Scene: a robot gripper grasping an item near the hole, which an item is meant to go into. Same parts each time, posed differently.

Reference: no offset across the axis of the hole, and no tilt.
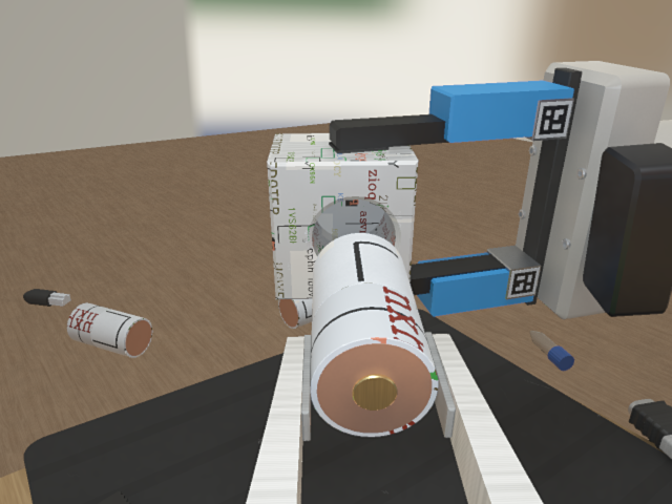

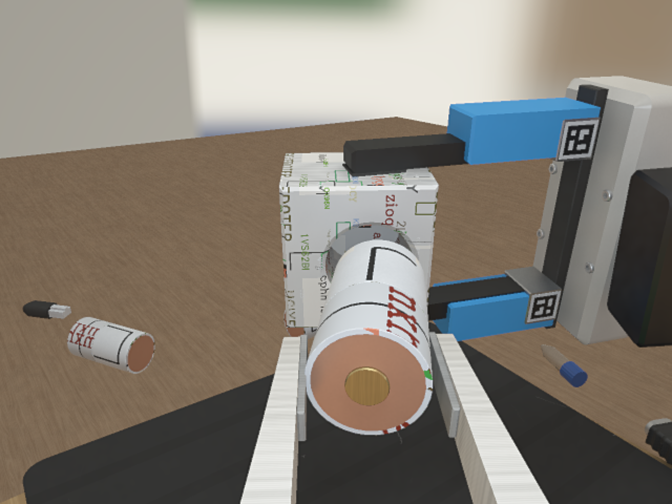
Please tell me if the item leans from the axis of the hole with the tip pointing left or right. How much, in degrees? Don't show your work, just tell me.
Right, 8°

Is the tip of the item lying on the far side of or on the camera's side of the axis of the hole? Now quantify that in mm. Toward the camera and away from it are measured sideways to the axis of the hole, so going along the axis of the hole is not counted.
Camera's side, 1.2 mm
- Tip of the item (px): [378, 282]
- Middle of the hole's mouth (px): [369, 267]
